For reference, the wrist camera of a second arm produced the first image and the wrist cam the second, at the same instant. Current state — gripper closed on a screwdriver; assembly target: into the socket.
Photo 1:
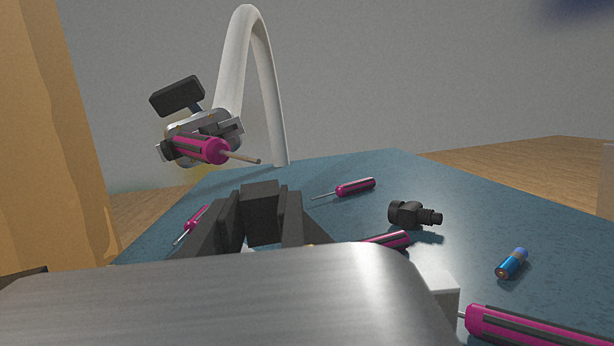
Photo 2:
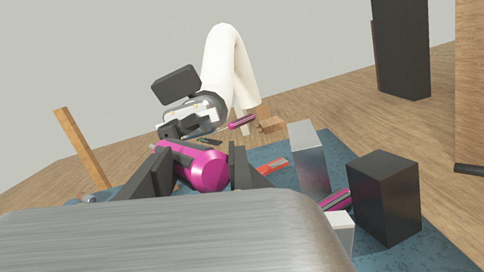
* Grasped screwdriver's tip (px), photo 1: (258, 161)
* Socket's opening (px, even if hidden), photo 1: (266, 197)
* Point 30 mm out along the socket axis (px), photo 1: (263, 174)
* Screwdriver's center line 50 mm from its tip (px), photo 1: (219, 152)
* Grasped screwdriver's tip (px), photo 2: (150, 145)
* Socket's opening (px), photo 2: (166, 135)
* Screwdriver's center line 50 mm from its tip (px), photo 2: (166, 152)
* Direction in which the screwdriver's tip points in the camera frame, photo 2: [-0.53, -0.06, 0.85]
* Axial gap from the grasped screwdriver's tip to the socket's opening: 50.2 mm
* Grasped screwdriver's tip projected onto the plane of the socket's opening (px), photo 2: (167, 134)
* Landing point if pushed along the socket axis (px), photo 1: (261, 196)
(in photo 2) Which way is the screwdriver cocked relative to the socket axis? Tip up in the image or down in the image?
Down
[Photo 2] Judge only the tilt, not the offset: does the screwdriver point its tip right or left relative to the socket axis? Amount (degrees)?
Left, 30.8°
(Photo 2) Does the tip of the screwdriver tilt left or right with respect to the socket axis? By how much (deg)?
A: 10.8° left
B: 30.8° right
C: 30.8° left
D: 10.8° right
C
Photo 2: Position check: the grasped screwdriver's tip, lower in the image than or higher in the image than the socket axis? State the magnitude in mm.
Higher, 1.4 mm
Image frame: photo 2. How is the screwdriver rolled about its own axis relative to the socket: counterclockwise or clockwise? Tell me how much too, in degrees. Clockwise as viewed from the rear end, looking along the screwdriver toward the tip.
Can't tell exactly from this view: probably between 9.0° clockwise and 19.0° counterclockwise. I'd look again from closer, or from another side.
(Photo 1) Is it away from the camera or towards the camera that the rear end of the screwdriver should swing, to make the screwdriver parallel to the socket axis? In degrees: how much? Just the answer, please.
Towards, 4.7°
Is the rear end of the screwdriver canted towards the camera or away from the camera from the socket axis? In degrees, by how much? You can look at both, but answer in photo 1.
Away, 4.7°
